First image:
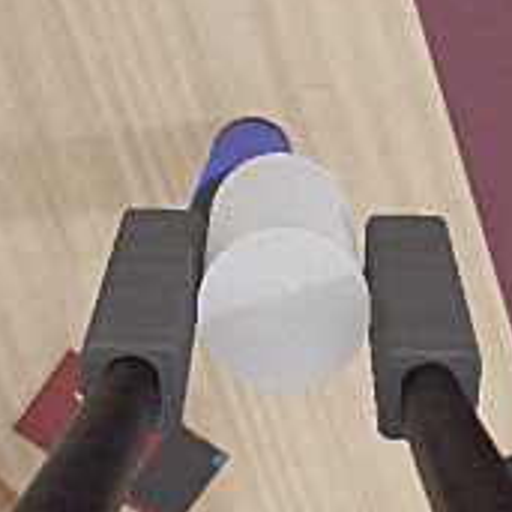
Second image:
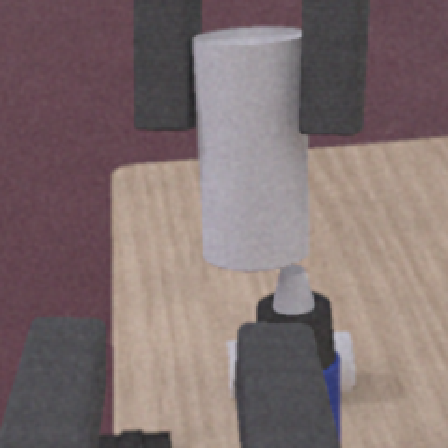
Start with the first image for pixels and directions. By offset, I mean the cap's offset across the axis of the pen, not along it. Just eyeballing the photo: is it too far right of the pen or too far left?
It's too far right.
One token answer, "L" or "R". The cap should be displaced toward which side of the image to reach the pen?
L
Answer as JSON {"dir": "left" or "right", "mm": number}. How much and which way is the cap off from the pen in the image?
{"dir": "right", "mm": 6}
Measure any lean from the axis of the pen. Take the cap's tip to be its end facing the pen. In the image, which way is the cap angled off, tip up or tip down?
Tip up
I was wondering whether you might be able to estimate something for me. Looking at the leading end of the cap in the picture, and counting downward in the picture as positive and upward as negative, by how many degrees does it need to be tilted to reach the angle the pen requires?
+5.2°
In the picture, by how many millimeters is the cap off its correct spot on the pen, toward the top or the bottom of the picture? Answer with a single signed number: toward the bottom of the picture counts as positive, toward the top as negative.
-4 mm
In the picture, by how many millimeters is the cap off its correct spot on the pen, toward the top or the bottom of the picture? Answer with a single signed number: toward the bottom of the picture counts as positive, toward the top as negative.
-4 mm
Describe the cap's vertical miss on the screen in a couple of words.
Too far up
